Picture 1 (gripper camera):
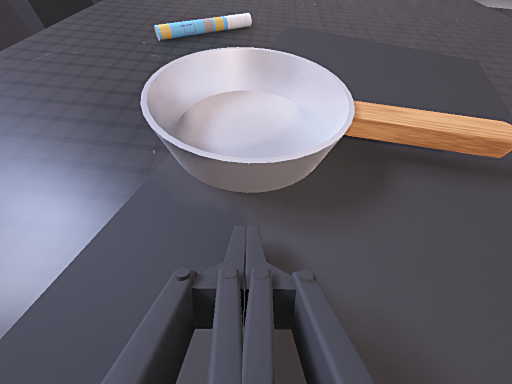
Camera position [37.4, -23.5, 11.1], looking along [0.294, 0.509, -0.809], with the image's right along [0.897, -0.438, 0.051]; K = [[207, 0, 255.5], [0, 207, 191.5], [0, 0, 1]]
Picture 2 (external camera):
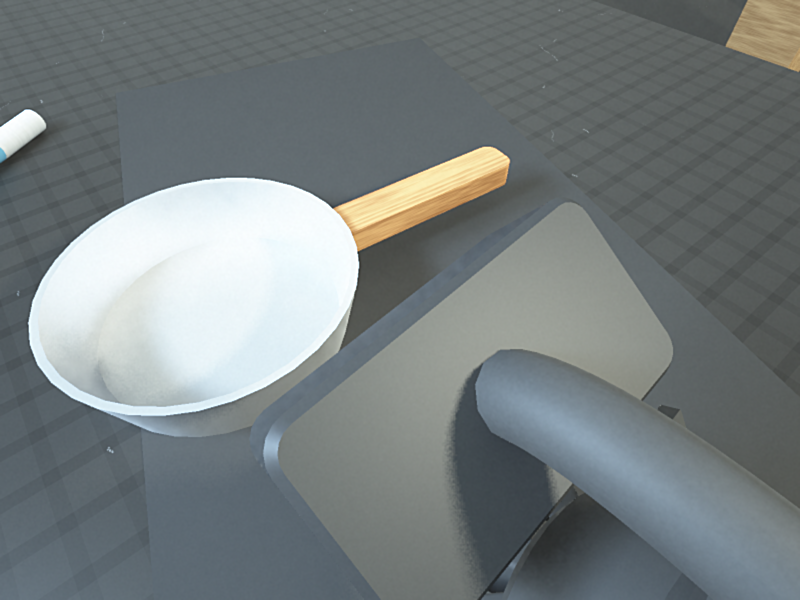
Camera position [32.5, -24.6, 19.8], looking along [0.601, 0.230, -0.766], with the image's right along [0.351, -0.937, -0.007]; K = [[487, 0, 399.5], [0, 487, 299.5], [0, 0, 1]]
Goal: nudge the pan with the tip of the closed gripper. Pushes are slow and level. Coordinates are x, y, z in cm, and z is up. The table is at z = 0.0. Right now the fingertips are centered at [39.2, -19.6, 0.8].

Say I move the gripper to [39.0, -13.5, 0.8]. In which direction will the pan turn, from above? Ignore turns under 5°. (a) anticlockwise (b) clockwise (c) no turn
b

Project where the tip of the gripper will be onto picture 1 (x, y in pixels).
[205, 163]

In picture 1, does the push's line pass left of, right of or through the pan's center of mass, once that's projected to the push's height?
Left of it
